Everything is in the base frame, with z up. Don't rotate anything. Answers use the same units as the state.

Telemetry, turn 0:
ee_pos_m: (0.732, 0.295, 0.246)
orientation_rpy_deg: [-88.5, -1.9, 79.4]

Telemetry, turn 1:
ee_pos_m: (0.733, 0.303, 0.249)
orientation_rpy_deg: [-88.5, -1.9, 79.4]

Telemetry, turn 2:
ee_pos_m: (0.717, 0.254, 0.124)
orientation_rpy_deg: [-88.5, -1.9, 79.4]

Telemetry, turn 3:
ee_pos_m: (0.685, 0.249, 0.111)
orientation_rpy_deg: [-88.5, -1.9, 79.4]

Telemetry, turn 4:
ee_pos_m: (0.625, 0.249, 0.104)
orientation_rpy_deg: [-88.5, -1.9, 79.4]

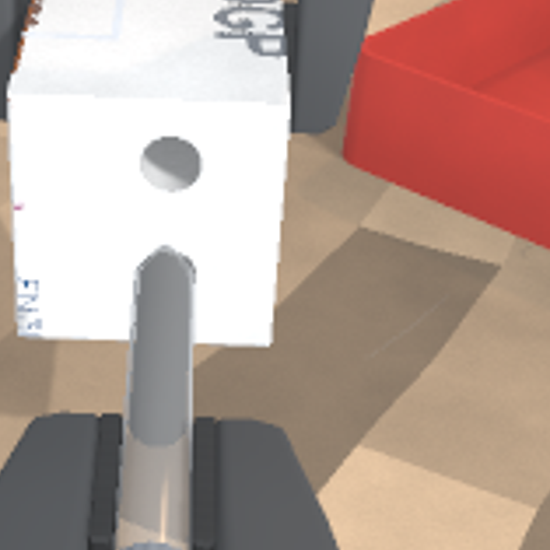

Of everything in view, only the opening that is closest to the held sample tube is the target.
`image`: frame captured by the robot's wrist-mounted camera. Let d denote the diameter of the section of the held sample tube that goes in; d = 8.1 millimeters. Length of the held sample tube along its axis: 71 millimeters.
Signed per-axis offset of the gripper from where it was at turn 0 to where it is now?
(-0.107, -0.046, -0.142)

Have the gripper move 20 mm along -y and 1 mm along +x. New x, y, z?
(0.626, 0.229, 0.104)
